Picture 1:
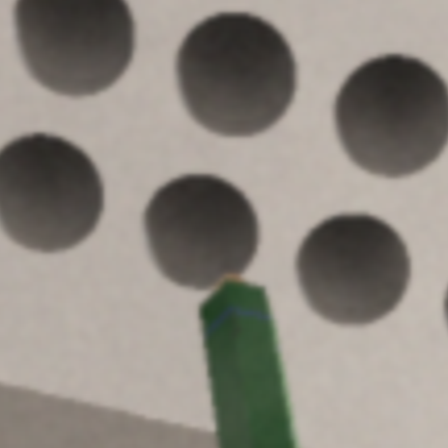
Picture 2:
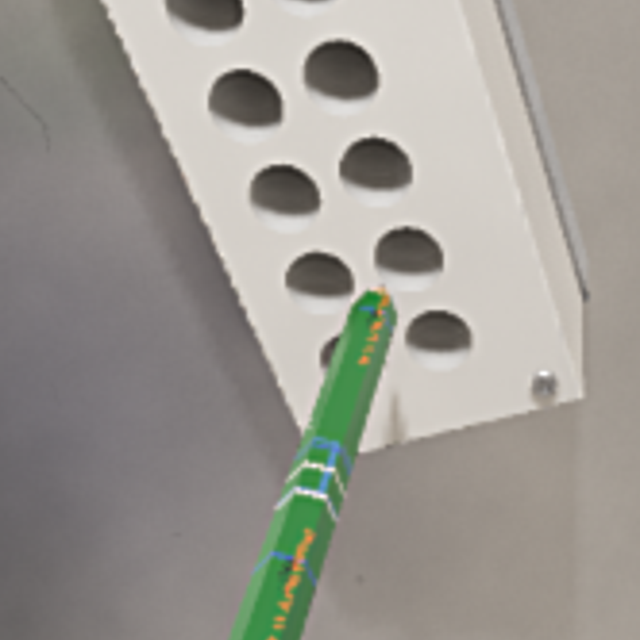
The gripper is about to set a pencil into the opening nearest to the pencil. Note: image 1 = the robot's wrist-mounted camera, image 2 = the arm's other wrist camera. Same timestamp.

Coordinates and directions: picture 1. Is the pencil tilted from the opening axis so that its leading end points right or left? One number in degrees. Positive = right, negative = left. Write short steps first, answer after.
Leading end at [230, 274]
20 mm back along its center line: [246, 372]
If it were straight, that would be at [228, 372]
The difference has a component of 18.3 px right
At about 11.49 px/mm, that's 18.3 / 11.49 = 1.6 mm
Its tail end leans asin(1.6 / 20) = 5° that way, so its leading end points left
Answer: -5
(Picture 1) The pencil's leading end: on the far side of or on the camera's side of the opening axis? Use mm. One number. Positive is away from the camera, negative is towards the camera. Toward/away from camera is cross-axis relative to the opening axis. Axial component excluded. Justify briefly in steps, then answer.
Picture 1: leading end at [230, 274], opening at [200, 232]
Picture 2: leading end at [382, 287], opening at [408, 259]
Let g be the gap along the axis, d the offset away from picture 1's camera, and s the offset to the right in picture 1
s ≈ 2.9 mm
In picture 1 it looks 3.5 mm out along the axis: 0.39 g + 0.92 d - 0.01 s = 3.5
In picture 2 it looks 4.8 mm out along the axis: 0.45 g - 0.56 d - 0.69 s = 4.8
Solving: g = 13.0 mm, d = -1.7 mm
Answer: -1.7
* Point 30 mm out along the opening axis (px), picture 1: [194, 373]
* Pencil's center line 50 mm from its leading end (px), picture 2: [329, 447]
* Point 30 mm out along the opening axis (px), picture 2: [392, 354]
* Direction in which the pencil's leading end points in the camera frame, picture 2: [0.08, -0.60, 0.80]
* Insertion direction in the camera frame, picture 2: [0.04, -0.65, 0.76]
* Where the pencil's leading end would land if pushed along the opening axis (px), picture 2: [390, 249]
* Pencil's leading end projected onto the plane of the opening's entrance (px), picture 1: [231, 217]
